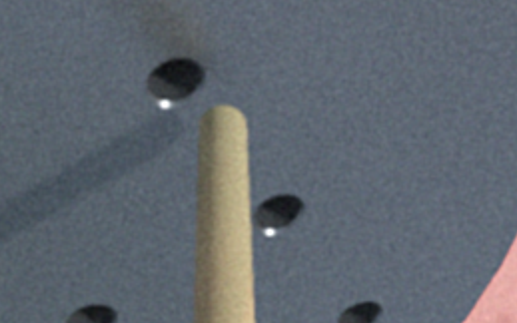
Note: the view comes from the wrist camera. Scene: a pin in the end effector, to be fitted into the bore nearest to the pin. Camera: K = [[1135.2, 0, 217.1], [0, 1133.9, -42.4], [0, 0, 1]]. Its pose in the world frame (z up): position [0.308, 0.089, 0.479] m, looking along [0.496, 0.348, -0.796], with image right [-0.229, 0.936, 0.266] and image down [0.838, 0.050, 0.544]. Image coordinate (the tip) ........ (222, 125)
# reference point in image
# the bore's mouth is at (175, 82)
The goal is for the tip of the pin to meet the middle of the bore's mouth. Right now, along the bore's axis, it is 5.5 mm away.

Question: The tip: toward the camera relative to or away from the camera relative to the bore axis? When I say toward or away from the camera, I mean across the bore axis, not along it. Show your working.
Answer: Tip at (222, 125), bore at (175, 82)
Gap along the axis ≈ 5.5 mm
Pushed straight in, it lands at (209, 95)
Its miss has a component of 24.6 px away from the camera
Scale that way ≈ 6.3 px/mm
Offset = 24.6 / 6.3 = 3.9 mm
=> away

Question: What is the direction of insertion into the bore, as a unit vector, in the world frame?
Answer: [0.00, 0.00, -1.00]

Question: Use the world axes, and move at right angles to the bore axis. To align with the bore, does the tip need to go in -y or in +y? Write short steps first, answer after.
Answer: Move right ≈ -3.2 mm, along [-0.49, 0.87, 0.00]
Move away from the camera ≈ -3.9 mm, along [0.87, 0.49, 0.00]
y: -3.2 × 0.87 + -3.9 × 0.49 = -4.7 mm
=> -y

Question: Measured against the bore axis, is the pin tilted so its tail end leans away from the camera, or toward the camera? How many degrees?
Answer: 14 degrees toward

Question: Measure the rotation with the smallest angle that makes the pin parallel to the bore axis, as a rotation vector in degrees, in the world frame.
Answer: [-17, 6, 0]

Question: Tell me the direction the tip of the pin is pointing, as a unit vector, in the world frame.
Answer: [0.11, 0.30, -0.95]
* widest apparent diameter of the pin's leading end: 47 px
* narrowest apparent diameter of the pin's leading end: 40 px
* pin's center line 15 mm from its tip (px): (222, 206)
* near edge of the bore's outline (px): (167, 62)
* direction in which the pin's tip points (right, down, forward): [0.00, -0.41, 0.91]
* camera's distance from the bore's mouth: 13.2 cm
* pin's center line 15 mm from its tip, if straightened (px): (261, 221)
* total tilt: 18 degrees
